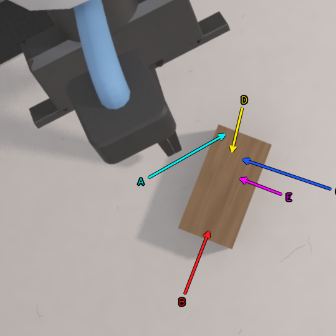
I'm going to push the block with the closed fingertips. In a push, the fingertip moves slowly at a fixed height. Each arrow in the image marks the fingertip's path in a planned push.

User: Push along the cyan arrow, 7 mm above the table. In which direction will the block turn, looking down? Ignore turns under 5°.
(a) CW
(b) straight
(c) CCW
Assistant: a
